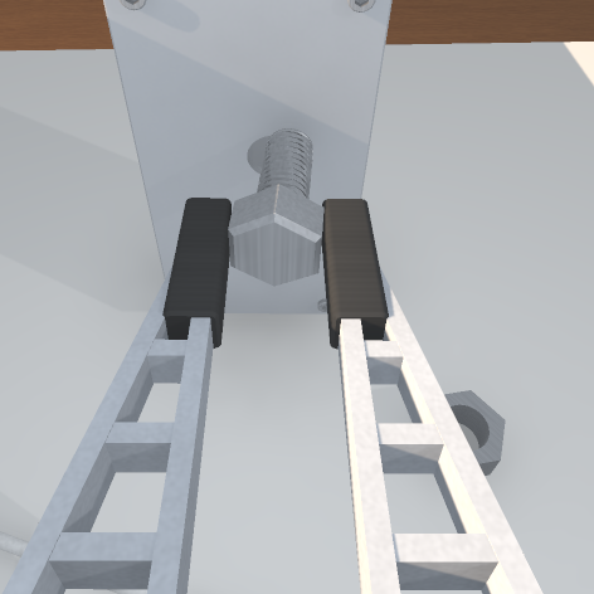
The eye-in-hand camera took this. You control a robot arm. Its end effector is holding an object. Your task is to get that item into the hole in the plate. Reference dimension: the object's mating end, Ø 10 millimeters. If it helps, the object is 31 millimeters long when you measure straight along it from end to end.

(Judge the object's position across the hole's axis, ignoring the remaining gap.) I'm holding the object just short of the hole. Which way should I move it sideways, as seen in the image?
Left.
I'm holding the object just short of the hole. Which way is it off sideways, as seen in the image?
Right.
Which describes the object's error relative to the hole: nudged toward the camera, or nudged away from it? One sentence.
It's nudged toward the camera.
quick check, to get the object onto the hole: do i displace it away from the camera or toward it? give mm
away from the camera, 4.9 mm
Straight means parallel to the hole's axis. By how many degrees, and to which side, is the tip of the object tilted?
6° to the right
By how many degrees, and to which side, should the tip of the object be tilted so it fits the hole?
6° to the left
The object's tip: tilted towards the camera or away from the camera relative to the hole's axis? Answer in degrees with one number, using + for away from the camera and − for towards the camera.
3
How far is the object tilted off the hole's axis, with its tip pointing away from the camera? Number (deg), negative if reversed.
3
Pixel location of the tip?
(289, 147)
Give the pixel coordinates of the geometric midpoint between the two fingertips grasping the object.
(276, 214)
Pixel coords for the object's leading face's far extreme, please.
(289, 165)
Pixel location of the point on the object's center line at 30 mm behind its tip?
(274, 251)
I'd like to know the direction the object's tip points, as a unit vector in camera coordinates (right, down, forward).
[0.10, -0.70, 0.70]
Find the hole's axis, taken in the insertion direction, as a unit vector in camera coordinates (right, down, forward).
[0.00, -0.74, 0.67]
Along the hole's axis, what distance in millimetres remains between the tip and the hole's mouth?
2.8 mm
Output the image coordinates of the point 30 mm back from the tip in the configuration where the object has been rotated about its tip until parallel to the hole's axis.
(291, 258)
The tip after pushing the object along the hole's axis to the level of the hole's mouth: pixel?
(289, 138)
